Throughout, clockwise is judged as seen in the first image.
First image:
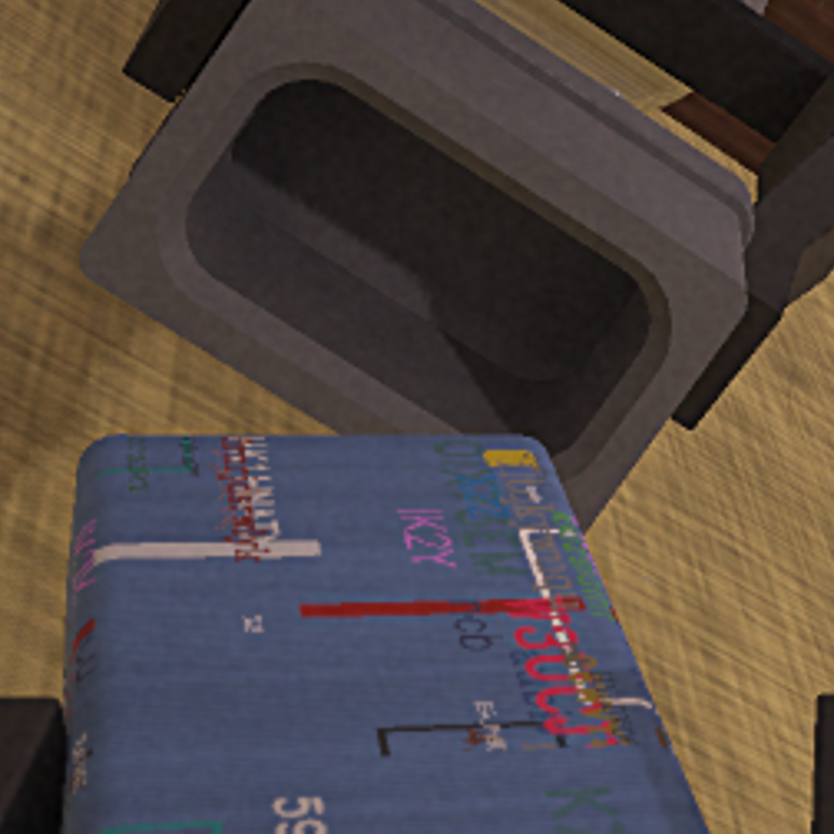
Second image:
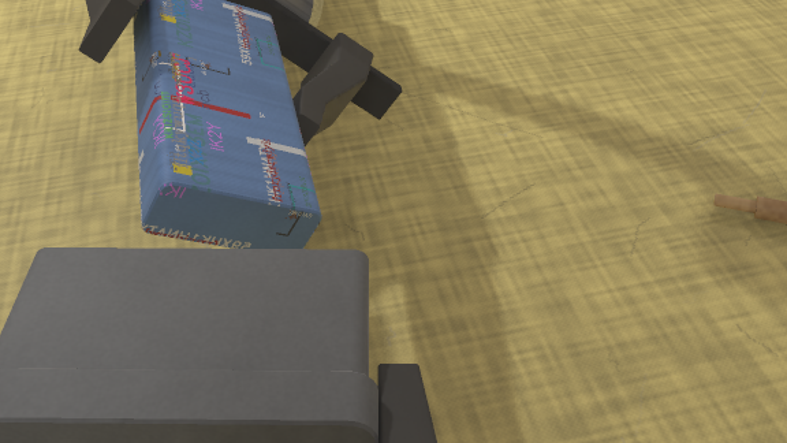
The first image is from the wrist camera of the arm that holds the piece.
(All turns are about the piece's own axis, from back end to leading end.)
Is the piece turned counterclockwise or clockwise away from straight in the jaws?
Clockwise
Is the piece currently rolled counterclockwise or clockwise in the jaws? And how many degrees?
Clockwise, 10 degrees
